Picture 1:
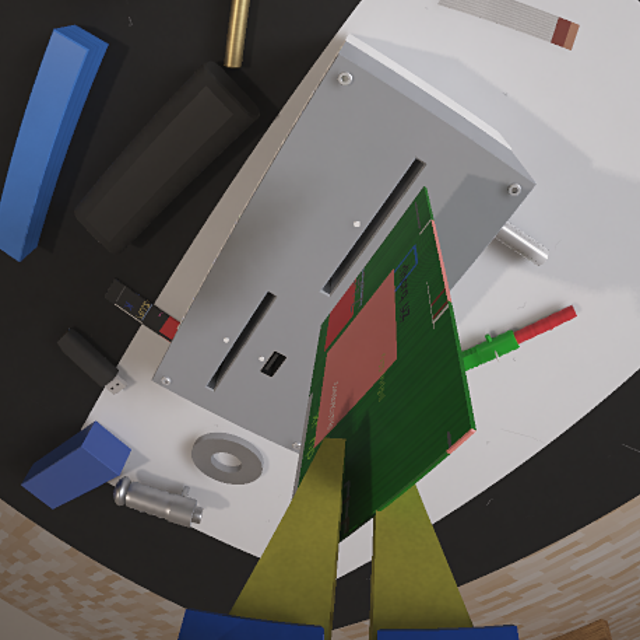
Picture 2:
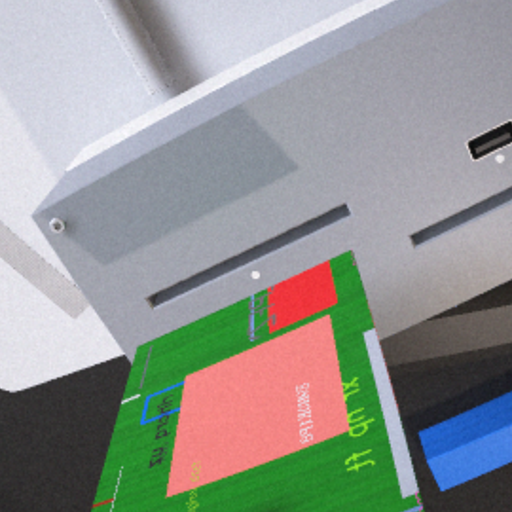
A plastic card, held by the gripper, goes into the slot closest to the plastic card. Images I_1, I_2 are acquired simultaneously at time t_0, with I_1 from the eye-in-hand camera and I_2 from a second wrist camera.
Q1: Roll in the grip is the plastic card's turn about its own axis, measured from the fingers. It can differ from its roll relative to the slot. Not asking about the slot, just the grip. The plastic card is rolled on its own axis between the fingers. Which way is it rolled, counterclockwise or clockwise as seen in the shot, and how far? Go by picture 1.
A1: Clockwise, 31°

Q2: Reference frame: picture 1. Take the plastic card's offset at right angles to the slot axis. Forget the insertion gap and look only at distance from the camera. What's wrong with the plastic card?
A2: Too close to the camera.

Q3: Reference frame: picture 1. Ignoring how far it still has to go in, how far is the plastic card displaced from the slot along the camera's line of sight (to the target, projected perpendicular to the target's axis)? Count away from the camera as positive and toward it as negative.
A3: -1.0 mm

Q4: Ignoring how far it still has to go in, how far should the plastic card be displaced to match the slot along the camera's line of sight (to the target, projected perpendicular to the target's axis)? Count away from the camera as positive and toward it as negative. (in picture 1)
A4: +1.0 mm
